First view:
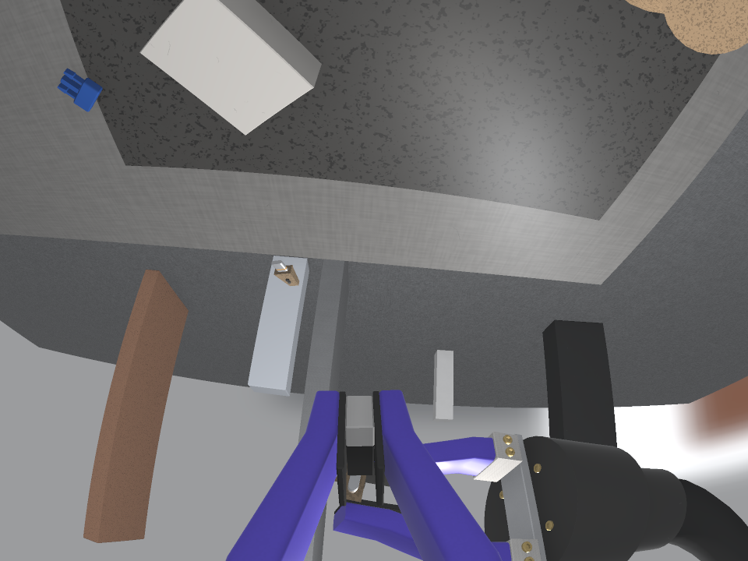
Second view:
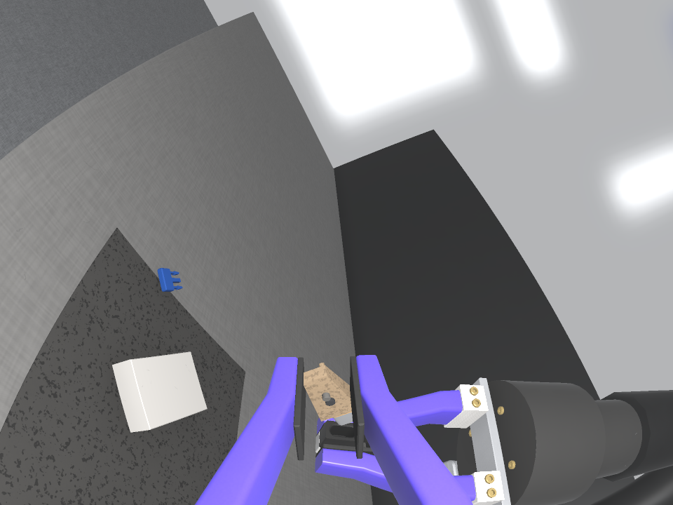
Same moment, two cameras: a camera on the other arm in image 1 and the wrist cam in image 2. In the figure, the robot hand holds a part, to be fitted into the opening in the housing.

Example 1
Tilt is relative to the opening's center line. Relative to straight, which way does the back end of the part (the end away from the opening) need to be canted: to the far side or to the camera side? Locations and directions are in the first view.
Camera side
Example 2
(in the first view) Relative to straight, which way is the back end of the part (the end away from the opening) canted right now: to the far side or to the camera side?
Far side
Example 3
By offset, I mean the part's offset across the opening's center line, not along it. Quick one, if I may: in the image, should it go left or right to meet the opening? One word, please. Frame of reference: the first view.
right
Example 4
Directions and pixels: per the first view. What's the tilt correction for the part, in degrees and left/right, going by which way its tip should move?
2° left
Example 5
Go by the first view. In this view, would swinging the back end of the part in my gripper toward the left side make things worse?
Yes
